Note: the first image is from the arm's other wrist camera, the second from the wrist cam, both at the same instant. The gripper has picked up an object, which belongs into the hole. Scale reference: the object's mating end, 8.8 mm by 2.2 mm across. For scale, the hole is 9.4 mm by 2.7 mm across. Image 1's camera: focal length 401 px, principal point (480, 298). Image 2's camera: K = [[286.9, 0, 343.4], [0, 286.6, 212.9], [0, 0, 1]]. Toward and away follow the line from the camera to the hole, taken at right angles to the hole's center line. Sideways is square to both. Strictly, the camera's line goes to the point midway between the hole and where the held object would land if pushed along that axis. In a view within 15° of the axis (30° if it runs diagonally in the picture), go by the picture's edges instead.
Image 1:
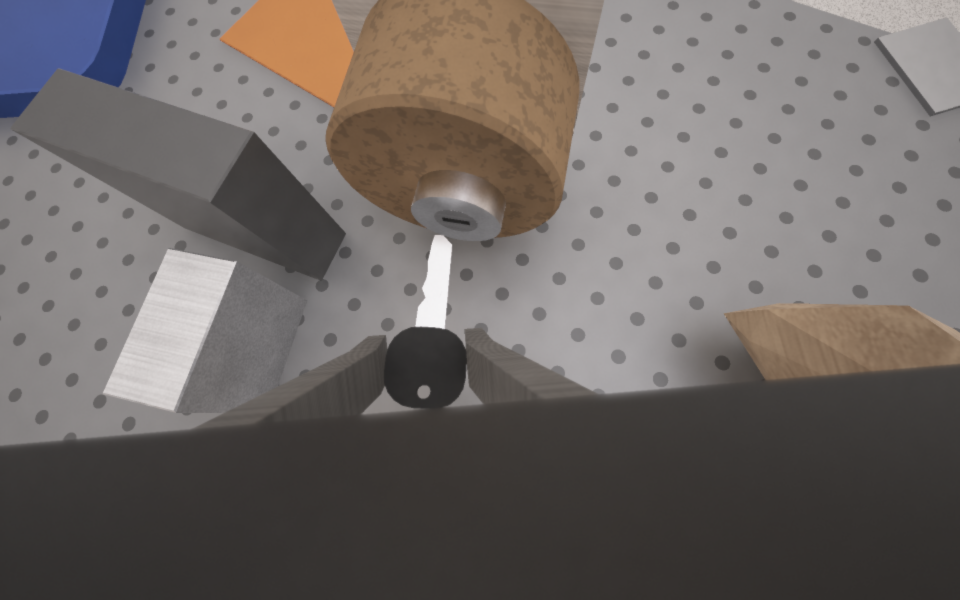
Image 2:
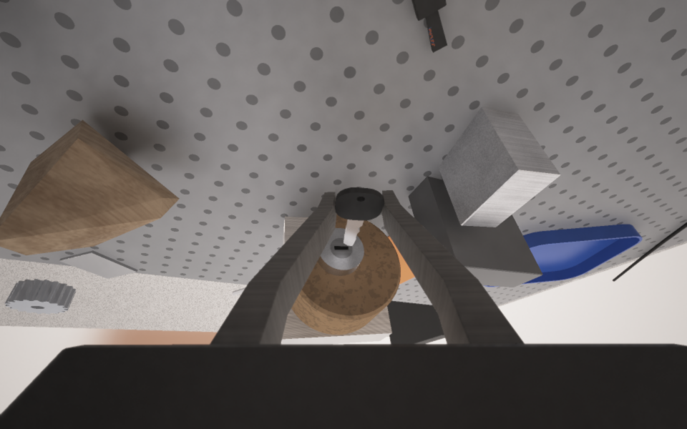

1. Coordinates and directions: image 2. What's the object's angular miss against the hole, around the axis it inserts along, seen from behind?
7 degrees clockwise

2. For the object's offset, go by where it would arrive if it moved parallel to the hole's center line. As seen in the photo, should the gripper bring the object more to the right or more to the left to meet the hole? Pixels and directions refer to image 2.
It should bring it more to the left.

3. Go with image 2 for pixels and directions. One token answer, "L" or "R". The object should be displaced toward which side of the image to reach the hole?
L

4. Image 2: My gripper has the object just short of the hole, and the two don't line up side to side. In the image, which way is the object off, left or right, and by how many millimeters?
Right, 4.0 mm

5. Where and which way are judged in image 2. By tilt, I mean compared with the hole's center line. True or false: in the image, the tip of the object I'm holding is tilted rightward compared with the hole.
True

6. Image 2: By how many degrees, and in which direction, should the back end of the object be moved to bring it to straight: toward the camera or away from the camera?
5°, away from the camera

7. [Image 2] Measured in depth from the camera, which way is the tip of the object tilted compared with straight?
Away from the camera
